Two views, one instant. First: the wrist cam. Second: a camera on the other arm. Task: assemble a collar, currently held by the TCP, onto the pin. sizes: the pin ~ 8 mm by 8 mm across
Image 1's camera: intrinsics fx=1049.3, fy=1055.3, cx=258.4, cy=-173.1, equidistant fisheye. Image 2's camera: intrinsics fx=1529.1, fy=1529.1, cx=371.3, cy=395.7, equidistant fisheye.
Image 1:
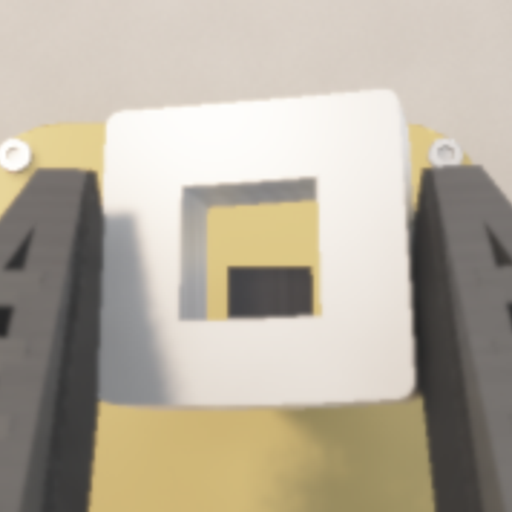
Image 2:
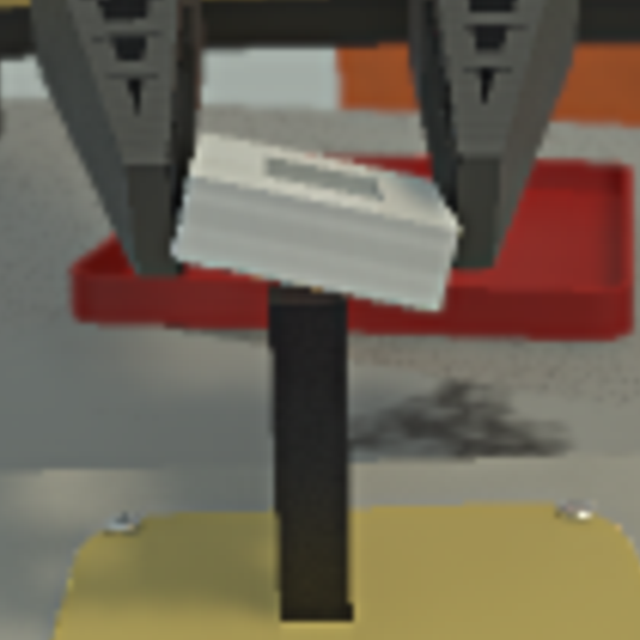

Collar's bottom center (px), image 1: (271, 266)
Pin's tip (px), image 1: (270, 307)
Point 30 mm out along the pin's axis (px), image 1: (273, 236)
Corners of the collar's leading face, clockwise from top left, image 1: (138, 140), (407, 117), (424, 402), (130, 409)
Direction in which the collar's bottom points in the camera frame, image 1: [0.23, 0.55, 0.80]
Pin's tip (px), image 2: (306, 293)
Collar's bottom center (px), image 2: (305, 256)
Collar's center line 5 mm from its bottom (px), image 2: (315, 208)
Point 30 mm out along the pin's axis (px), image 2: (300, 5)
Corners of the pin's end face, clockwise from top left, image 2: (269, 284), (343, 282), (346, 302), (268, 305)
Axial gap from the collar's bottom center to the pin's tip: 4.8 mm
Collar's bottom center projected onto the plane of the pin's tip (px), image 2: (306, 301)
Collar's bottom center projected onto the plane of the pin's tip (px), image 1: (270, 276)
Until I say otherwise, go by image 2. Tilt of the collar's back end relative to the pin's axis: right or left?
Right
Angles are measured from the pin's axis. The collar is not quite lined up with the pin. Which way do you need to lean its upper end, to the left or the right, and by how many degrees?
To the left, 13.4°
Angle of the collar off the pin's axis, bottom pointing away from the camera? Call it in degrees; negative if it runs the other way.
-0.8
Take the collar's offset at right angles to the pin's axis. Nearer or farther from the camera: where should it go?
farther
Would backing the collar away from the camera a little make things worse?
No
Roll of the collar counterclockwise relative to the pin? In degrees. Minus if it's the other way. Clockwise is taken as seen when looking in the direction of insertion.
0.0
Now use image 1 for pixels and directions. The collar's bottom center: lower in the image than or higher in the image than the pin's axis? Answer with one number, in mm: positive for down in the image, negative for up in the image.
-3.0
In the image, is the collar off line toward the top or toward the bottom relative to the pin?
Toward the top
